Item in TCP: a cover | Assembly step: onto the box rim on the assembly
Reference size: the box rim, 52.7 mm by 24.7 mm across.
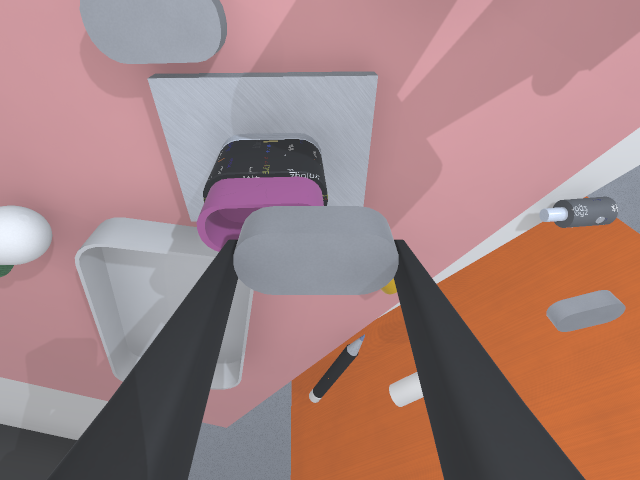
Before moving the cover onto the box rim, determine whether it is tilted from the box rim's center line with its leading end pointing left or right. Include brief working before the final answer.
Leading end at (315,237)
10 mm back along its center line: (315,254)
If it were straight, that would be at (317,254)
The difference has a component of 1.5 px left
At about 2.69 px/mm, that's 1.5 / 2.69 = 0.6 mm
Its tail end leans asin(0.6 / 10) = 3° that way, so its leading end points right
Answer: Right
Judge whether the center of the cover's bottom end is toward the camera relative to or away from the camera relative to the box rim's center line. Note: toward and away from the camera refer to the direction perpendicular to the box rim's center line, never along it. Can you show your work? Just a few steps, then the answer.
Leading end at (315,237), box rim at (262,229)
Gap along the axis ≈ 7.5 mm
Pushed straight on, it lands at (314,226)
Its miss has a component of 4.6 px toward the camera
Scale that way ≈ 1.94 px/mm
Offset = 4.6 / 1.94 = 2.4 mm
Answer: Toward
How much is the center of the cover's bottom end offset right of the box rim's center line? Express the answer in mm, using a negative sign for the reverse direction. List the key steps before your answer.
Leading end at (315,237), box rim at (262,229)
Gap along the axis ≈ 7.5 mm
Pushed straight on, it lands at (314,226)
Its miss has a component of 52.1 px right
Scale that way ≈ 2.43 px/mm
Offset = 52.1 / 2.43 = 21.4 mm
Answer: 21.4
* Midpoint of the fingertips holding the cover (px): (315,249)
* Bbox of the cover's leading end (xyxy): [242, 205, 389, 265]
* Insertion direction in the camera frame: [-0.05, -0.62, 0.78]
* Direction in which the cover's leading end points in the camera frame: [0.00, -0.62, 0.78]
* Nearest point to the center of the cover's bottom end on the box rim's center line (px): (261,241)
